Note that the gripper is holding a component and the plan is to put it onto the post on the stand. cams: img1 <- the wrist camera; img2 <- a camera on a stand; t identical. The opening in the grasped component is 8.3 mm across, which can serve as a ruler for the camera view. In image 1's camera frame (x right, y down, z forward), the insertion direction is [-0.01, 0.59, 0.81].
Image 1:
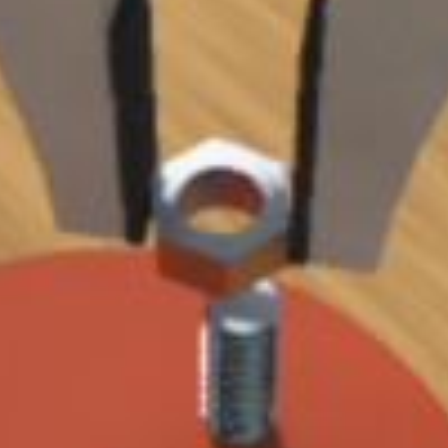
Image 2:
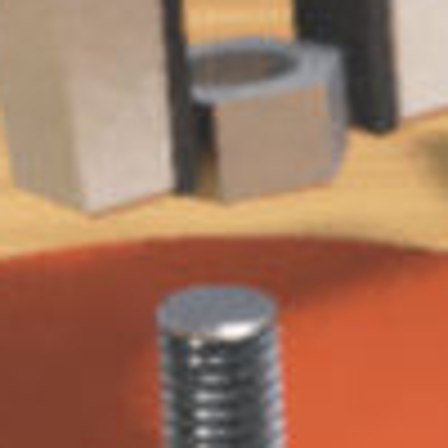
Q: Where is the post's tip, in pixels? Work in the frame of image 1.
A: (243, 302)
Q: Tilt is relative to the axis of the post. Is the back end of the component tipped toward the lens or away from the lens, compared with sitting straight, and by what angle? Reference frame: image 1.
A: Toward the lens, 3°
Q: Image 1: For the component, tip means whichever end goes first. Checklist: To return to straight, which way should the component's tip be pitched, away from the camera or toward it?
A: The tip should be pitched 3° toward the camera.
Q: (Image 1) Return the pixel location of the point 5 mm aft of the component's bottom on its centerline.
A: (220, 210)
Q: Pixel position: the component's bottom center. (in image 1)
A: (220, 241)
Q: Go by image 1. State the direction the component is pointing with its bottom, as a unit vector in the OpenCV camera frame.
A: [0.00, 0.55, 0.84]
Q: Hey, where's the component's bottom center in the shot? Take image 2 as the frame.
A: (242, 169)
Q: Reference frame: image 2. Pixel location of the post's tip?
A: (216, 307)
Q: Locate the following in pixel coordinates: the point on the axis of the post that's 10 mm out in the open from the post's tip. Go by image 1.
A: (245, 239)
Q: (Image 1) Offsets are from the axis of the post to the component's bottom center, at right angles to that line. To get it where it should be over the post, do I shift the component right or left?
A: right
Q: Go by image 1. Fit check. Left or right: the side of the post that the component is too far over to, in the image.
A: Left
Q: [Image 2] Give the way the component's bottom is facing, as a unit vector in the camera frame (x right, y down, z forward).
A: [0.10, 0.97, 0.22]
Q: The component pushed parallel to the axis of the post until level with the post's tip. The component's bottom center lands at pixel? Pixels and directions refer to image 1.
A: (219, 297)
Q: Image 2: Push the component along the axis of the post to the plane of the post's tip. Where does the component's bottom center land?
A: (249, 298)
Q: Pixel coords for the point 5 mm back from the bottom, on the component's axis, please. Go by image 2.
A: (236, 94)
